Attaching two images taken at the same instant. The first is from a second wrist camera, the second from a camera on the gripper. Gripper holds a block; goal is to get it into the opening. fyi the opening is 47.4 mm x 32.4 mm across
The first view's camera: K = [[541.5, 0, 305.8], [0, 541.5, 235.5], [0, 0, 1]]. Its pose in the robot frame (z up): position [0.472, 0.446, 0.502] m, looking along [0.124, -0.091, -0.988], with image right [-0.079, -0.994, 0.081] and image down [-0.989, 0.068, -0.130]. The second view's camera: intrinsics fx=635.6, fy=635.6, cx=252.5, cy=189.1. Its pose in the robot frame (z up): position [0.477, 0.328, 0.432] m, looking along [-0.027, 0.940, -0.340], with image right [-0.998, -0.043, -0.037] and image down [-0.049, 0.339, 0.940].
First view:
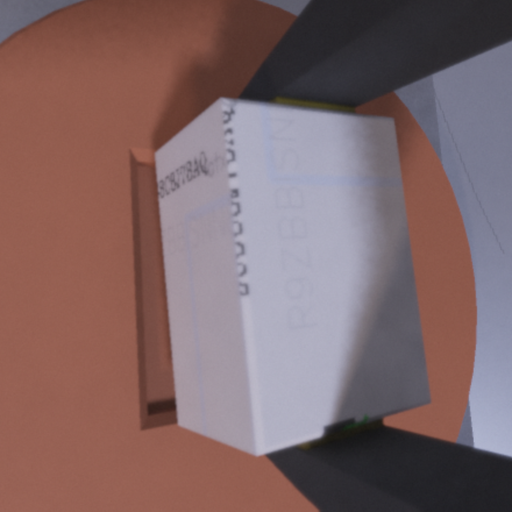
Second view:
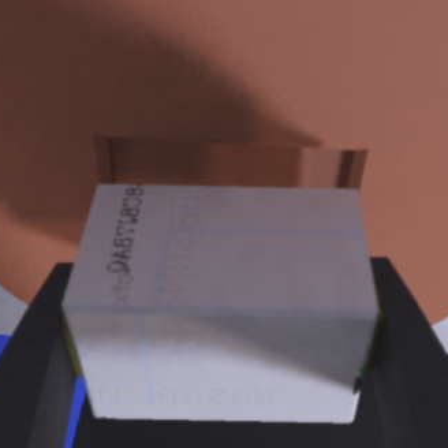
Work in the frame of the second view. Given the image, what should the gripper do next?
Roll the block 2° clockwise, as seen from its tail end. Then guide it straight in.

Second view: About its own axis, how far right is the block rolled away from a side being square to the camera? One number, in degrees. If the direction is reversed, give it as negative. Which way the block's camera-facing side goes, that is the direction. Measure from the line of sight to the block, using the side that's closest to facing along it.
-3

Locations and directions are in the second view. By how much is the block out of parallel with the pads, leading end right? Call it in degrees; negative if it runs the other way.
3
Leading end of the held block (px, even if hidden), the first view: (245, 278)
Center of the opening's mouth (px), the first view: (226, 280)
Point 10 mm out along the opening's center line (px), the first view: (249, 276)
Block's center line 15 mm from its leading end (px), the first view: (288, 271)
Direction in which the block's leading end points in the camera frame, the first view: [-0.55, 0.15, 0.82]
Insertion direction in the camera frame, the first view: [-0.55, 0.15, 0.82]
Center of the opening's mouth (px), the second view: (228, 212)
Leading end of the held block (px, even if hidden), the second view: (228, 244)
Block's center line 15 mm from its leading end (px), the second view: (225, 305)
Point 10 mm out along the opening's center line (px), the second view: (226, 248)
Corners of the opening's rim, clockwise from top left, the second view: (104, 143), (356, 156), (332, 270), (119, 260)
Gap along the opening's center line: 9 mm
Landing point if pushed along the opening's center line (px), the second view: (230, 213)
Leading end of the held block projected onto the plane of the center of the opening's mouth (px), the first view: (225, 282)
